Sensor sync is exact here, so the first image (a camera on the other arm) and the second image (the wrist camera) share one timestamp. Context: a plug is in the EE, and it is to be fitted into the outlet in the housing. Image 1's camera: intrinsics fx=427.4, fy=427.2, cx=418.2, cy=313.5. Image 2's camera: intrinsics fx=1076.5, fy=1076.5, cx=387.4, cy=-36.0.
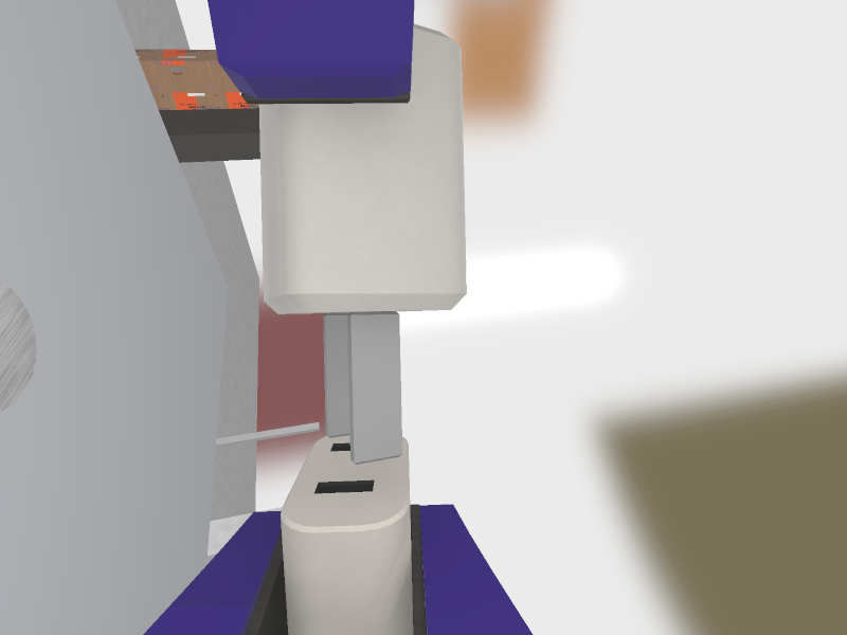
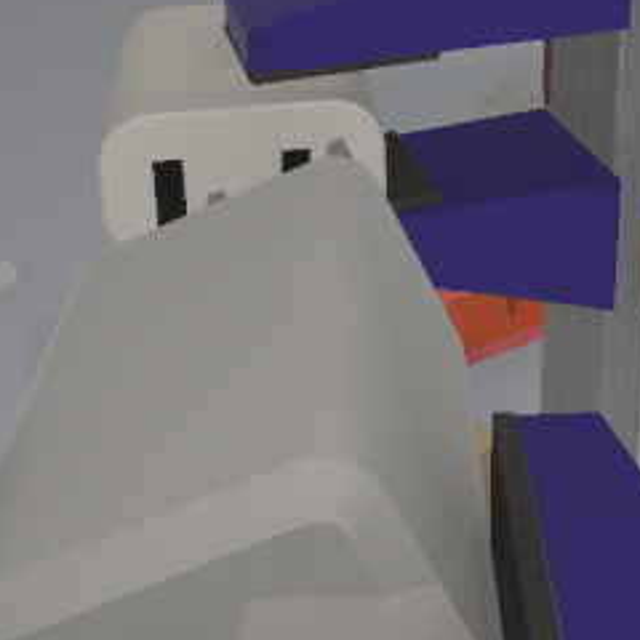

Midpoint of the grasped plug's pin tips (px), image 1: (360,446)
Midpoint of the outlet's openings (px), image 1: (350,464)
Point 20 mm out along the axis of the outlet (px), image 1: (345,334)
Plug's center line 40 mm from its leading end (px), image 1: (354,154)
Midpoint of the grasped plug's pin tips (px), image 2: (289,190)
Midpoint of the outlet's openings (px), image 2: (234,189)
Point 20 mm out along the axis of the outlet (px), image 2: (237,308)
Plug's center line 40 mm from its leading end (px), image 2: (248,521)
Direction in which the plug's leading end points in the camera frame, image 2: [-0.03, -0.30, 0.95]
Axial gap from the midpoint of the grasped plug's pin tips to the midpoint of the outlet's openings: 5 mm
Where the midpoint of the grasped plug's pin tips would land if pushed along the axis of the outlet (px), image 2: (286,164)
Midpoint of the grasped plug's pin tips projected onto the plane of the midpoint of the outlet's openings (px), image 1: (362,482)
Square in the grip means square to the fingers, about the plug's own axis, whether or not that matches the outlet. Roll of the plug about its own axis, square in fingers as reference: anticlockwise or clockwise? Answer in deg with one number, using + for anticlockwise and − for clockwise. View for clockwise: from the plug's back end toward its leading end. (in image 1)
24
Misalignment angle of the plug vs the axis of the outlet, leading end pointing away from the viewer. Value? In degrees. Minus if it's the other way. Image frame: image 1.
-7
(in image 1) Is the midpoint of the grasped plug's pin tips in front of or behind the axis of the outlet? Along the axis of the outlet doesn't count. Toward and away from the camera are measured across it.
In front
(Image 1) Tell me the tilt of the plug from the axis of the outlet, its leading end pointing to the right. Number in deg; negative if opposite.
-1
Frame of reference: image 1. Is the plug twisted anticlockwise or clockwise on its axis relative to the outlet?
Anticlockwise
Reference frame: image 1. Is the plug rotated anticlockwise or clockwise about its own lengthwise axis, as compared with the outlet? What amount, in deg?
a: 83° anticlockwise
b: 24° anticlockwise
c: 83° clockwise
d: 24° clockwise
b
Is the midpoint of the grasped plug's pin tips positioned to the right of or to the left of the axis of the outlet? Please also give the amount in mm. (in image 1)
Right, 2 mm
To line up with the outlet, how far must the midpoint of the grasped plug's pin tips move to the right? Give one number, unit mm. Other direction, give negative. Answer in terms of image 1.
-2
